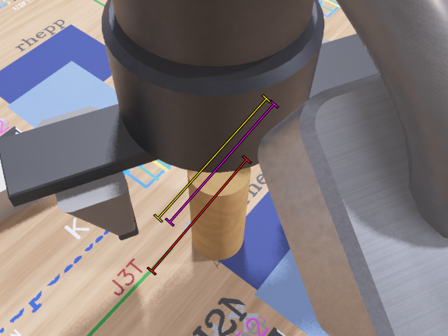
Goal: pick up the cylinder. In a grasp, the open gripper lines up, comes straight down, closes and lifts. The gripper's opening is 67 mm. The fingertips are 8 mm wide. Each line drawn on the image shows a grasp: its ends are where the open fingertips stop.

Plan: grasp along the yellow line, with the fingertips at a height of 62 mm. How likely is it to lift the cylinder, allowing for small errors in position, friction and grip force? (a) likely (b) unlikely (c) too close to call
b
